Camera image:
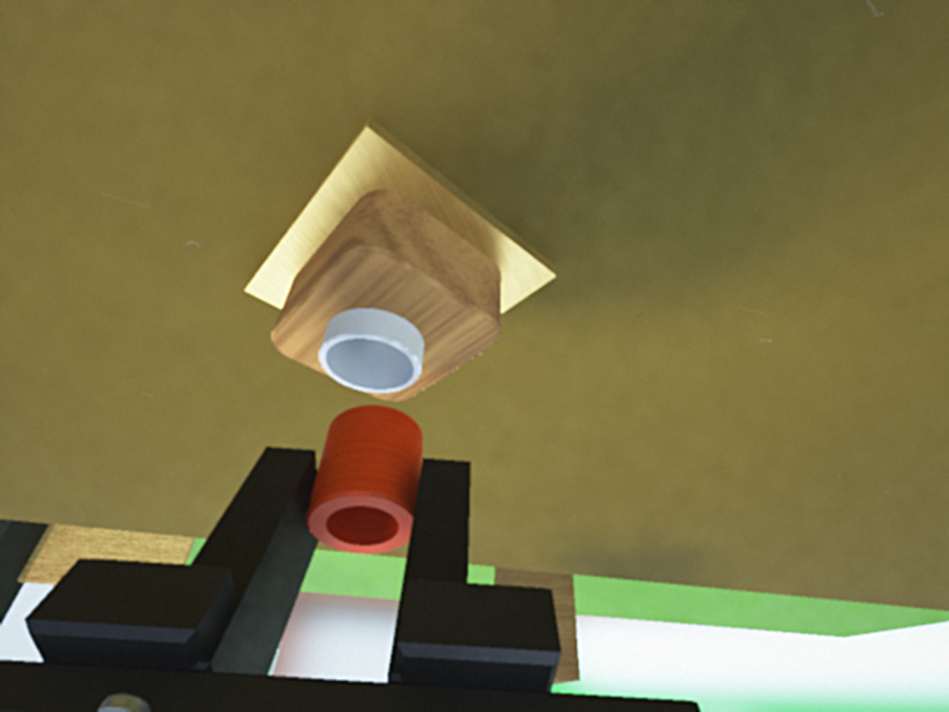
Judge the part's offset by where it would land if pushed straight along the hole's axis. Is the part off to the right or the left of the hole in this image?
The right

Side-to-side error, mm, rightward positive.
4.7 mm

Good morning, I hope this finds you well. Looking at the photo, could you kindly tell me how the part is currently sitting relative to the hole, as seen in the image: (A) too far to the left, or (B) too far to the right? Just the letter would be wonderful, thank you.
B

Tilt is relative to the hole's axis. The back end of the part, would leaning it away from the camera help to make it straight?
Yes
